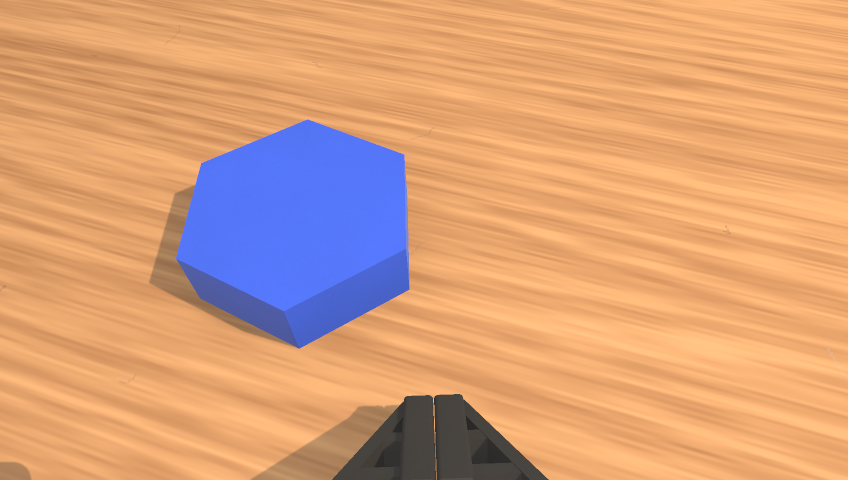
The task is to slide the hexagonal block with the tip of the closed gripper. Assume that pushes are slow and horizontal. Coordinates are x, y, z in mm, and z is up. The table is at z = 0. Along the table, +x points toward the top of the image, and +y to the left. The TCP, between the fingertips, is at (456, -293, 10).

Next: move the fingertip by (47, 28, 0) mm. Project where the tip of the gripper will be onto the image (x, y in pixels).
(330, 255)

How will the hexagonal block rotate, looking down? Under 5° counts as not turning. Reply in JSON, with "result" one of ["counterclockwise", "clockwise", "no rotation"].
{"result": "no rotation"}

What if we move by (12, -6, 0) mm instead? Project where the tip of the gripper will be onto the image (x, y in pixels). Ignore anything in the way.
(460, 371)

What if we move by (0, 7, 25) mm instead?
(396, 377)
